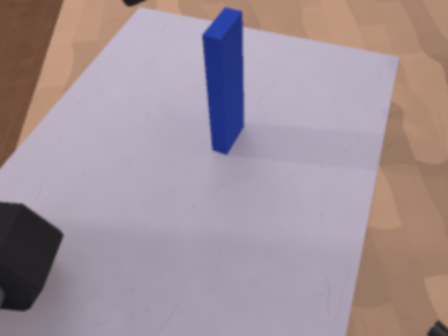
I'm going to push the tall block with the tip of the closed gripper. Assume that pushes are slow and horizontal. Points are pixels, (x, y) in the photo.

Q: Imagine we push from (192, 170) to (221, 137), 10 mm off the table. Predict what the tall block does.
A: It slides along with almost no turn.
